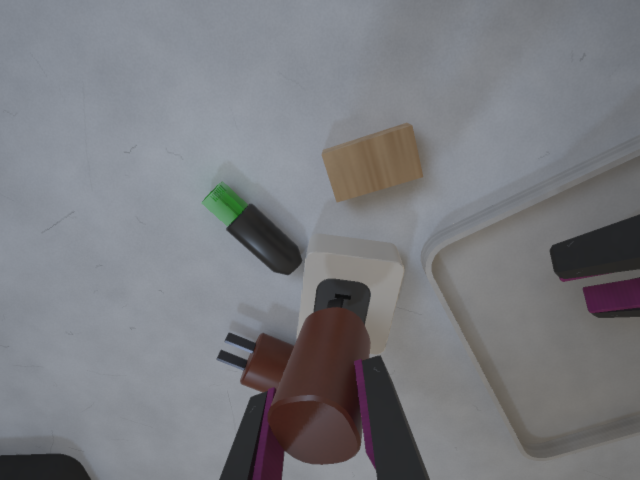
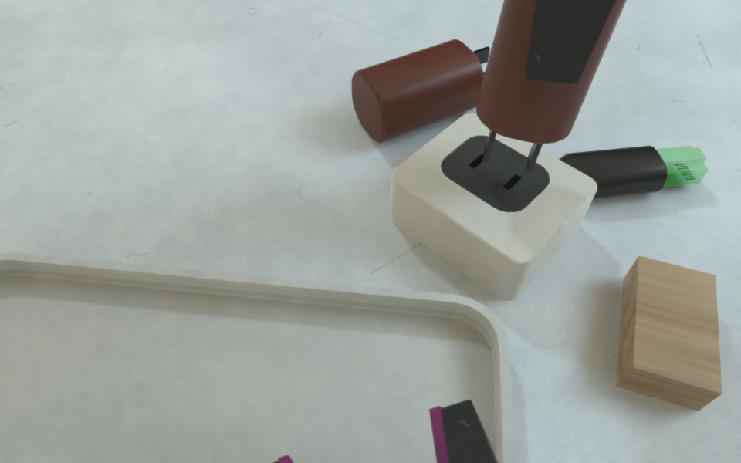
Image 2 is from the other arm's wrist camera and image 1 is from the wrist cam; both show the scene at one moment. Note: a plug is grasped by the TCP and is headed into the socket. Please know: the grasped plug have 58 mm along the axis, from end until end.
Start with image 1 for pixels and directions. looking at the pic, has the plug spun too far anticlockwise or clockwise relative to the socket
anticlockwise
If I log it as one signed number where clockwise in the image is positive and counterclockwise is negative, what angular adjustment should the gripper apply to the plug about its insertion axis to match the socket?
30°
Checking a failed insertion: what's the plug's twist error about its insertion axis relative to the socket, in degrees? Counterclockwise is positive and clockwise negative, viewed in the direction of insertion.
30°
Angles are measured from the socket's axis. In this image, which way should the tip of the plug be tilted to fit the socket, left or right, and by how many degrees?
Left, 8 degrees
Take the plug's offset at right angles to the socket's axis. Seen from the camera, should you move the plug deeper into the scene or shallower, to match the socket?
Deeper
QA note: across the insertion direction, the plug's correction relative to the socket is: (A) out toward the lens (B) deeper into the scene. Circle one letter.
B
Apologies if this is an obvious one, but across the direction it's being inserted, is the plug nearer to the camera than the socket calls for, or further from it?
nearer
